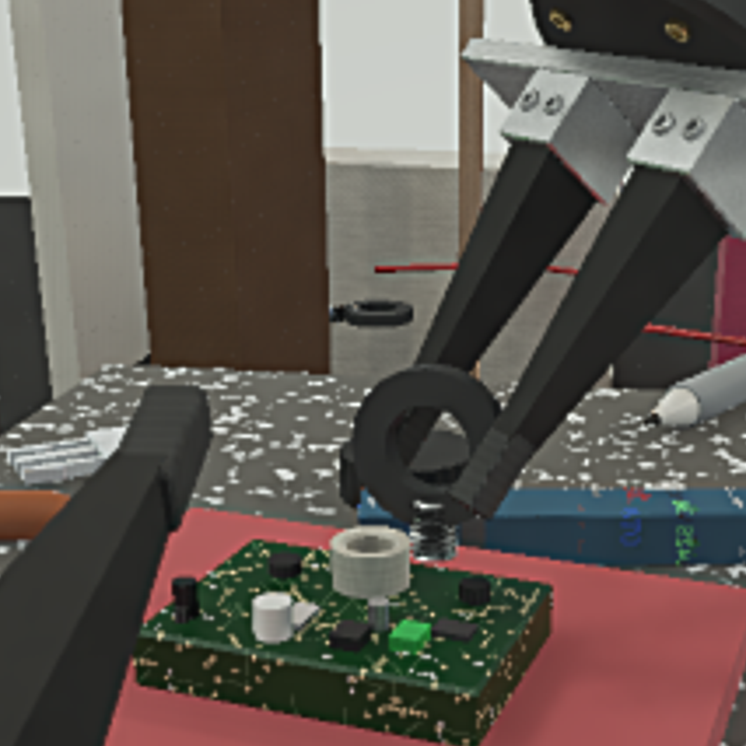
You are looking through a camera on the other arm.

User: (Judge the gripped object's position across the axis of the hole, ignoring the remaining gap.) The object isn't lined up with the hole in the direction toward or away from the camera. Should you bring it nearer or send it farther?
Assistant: Farther
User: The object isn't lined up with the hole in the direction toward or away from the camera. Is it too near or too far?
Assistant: Too near
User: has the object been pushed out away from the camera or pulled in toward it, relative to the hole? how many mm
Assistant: pulled in toward the camera, 16.3 mm
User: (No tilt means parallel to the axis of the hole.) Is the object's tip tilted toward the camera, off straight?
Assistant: Yes.
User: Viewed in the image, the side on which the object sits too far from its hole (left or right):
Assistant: Right
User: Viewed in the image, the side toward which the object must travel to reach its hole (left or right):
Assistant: Left
